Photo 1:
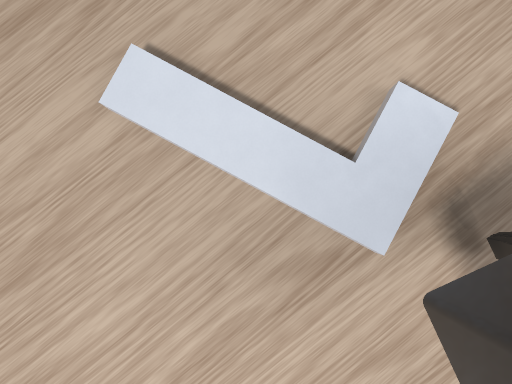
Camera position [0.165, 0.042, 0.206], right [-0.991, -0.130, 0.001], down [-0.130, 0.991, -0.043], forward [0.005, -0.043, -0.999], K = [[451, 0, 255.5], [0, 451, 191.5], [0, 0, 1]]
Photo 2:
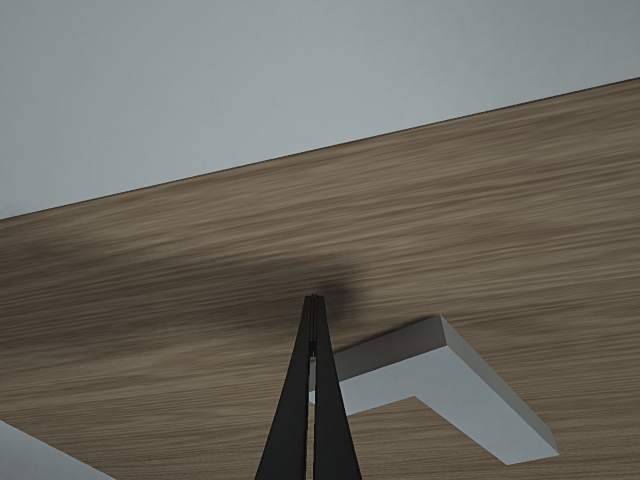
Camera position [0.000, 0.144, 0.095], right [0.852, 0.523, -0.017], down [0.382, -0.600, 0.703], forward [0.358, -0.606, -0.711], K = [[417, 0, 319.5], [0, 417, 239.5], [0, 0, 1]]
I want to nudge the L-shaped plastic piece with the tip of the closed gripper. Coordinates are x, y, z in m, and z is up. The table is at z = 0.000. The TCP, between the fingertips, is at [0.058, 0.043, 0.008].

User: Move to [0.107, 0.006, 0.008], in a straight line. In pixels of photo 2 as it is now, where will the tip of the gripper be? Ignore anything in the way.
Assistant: [366, 381]

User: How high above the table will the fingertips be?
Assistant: 0.008 m

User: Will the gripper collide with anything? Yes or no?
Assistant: Yes
